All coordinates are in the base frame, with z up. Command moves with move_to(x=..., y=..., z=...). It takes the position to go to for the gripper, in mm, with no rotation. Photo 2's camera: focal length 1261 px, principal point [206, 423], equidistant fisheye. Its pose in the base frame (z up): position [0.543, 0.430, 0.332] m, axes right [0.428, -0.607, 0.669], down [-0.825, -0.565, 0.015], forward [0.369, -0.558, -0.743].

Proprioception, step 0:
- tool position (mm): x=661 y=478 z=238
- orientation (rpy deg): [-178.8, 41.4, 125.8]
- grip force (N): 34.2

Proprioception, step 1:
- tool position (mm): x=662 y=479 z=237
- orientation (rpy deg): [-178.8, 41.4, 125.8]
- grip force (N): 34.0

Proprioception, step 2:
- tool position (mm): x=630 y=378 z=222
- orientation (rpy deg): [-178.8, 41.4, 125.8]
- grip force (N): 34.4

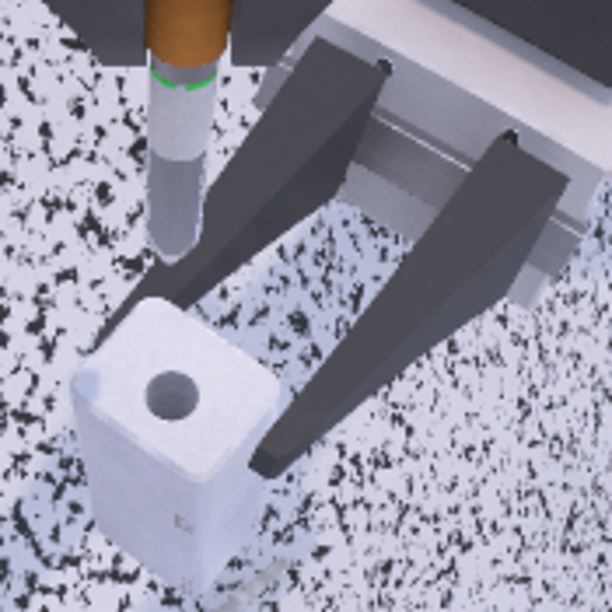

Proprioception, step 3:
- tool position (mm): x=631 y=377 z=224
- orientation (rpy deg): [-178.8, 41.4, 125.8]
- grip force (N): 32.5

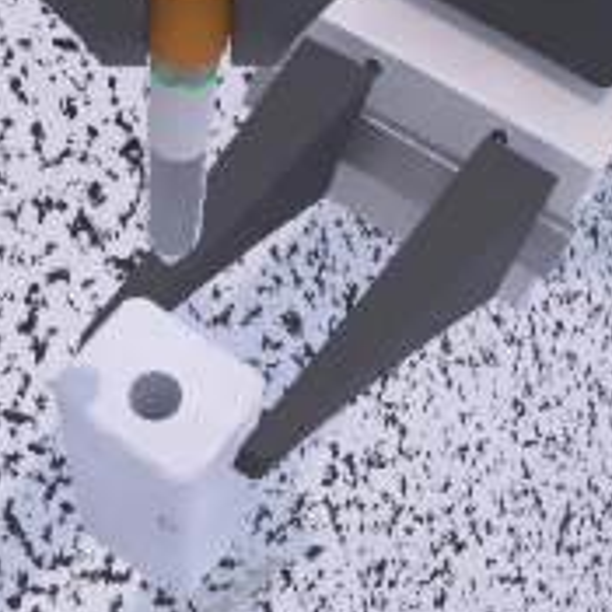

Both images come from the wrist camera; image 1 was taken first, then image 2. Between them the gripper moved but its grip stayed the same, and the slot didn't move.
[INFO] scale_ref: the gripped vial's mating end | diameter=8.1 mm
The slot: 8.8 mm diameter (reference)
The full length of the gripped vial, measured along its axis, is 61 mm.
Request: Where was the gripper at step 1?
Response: x=662 y=479 z=237
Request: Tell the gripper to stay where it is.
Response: move_to(x=631, y=377, z=224)
